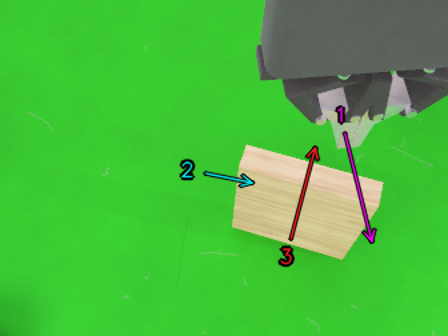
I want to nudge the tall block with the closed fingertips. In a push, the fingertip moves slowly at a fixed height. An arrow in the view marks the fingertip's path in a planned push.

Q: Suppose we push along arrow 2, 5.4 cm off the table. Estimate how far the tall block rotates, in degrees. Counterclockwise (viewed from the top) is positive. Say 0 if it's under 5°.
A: 0
